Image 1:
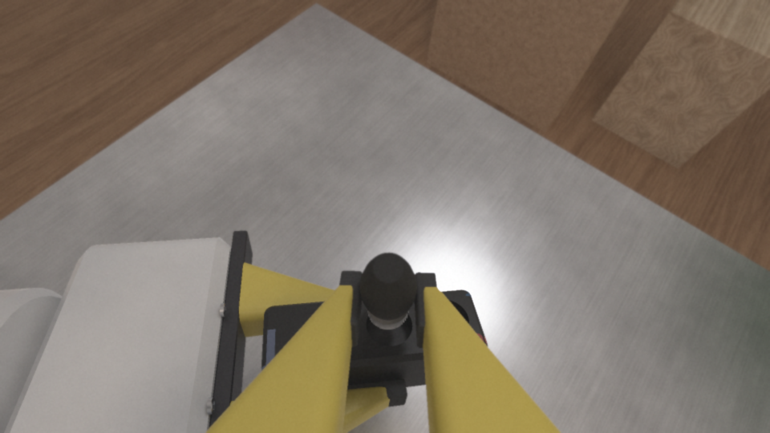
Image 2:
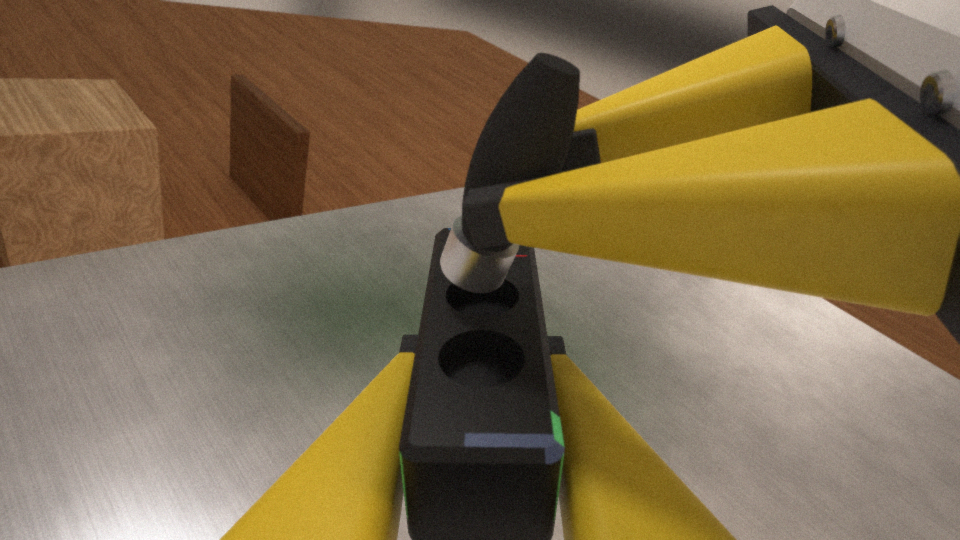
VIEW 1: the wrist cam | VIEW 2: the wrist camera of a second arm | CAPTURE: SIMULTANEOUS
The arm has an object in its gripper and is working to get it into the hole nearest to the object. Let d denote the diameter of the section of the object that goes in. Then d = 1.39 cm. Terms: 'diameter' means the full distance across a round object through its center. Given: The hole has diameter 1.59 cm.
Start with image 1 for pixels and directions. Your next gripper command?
Tilt the object's rear end 19° away from the viewer, pivoting on its tip. Move the object 0.0012 m to the right and 0.0021 m toward the viewer. Then guide it straight in.
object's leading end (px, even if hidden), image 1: (387, 308)
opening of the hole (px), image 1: (389, 324)
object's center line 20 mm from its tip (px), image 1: (388, 293)
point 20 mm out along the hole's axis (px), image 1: (394, 291)
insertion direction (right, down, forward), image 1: [-0.07, 0.69, 0.72]
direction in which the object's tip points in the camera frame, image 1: [0.00, 0.42, 0.91]
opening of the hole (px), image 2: (482, 294)
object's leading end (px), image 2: (471, 270)
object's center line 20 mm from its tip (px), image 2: (504, 191)
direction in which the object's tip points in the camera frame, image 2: [-0.32, 0.74, 0.59]
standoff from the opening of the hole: 0.0063 m
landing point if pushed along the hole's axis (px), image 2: (471, 295)
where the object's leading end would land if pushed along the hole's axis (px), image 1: (386, 318)
